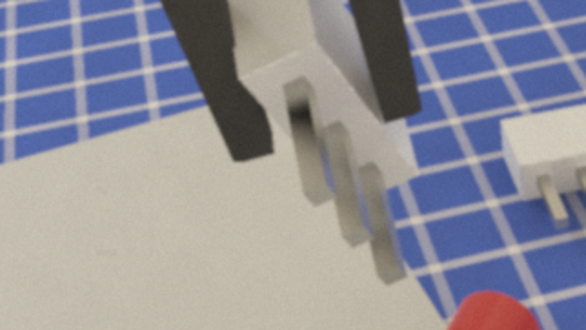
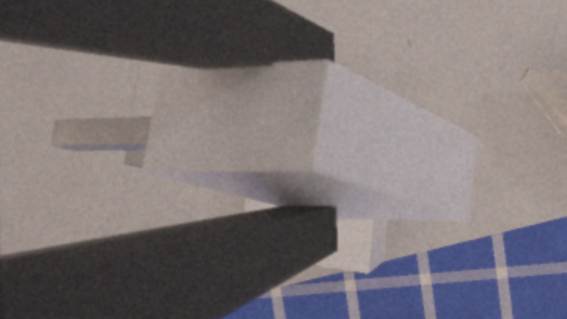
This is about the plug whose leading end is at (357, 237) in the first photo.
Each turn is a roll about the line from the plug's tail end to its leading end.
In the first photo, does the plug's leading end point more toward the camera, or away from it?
toward

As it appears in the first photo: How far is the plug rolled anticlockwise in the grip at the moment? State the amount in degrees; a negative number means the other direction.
+14

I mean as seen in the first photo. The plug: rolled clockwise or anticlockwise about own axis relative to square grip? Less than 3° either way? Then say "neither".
anticlockwise

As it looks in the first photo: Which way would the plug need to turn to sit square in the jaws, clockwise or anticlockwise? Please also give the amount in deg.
clockwise, 14°

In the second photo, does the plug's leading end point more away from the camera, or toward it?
away
